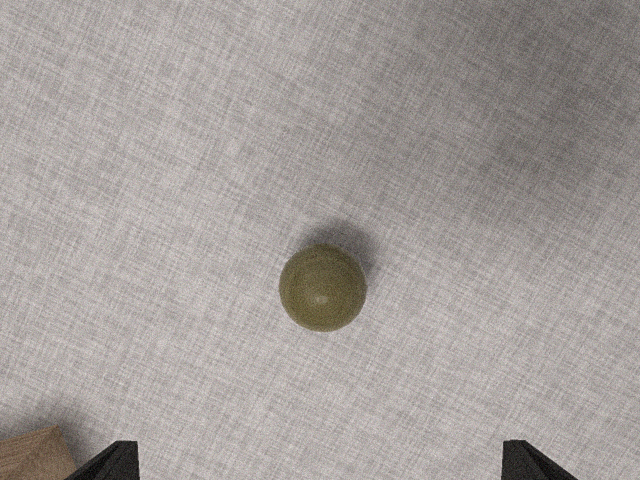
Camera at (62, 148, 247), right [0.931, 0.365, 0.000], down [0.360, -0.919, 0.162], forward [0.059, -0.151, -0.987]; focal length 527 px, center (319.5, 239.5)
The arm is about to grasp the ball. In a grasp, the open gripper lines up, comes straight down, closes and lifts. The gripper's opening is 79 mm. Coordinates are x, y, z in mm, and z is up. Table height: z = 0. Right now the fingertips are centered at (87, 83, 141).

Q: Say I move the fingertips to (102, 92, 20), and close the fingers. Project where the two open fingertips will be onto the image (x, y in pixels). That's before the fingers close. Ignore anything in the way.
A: (269, 307) and (447, 307)

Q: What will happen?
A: It's held firmly, and lifts cleanly.

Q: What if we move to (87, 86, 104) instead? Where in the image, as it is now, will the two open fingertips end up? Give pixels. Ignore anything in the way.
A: (186, 391) and (460, 391)

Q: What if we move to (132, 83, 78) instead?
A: (326, 409) and (556, 408)
